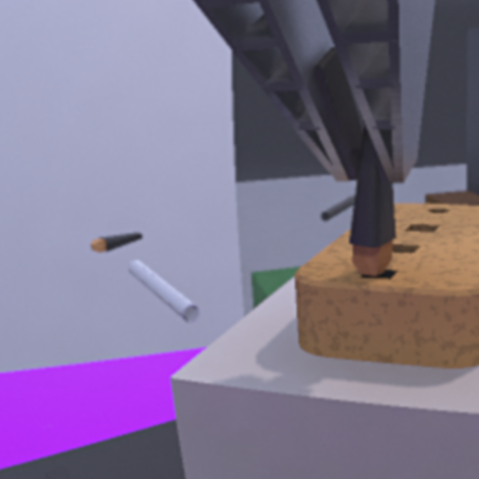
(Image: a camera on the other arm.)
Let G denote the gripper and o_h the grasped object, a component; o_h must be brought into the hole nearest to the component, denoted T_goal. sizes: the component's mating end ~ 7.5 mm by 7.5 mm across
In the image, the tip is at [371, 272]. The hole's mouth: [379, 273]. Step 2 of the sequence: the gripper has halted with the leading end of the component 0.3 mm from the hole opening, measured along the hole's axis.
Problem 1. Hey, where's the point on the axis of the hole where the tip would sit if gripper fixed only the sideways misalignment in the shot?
[379, 272]

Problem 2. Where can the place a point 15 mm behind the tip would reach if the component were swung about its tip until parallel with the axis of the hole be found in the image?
[370, 213]

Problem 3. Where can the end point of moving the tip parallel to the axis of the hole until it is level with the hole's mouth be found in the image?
[372, 273]

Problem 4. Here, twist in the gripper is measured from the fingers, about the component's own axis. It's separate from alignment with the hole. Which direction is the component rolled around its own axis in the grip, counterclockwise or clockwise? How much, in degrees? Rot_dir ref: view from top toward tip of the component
Hard to tell from this view: somewhere between 14° clockwise and 15° counterclockwise. A closer look or another angle would help.

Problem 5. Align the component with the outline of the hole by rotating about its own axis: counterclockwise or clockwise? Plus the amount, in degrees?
Hard to tell from this view: probably between 14° clockwise and 15° counterclockwise. I'd look again from closer, or from another side.

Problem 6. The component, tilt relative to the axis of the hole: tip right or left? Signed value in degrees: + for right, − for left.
-3

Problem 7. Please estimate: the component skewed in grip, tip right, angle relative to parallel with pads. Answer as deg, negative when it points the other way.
-5

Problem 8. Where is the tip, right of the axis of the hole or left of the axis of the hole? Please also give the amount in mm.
1.8 mm left

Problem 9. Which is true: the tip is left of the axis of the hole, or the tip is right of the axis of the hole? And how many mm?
1.8 mm left

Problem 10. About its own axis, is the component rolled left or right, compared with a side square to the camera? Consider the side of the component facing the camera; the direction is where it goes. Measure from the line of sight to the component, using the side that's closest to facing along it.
Left

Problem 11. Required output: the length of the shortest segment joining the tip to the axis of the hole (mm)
1.8
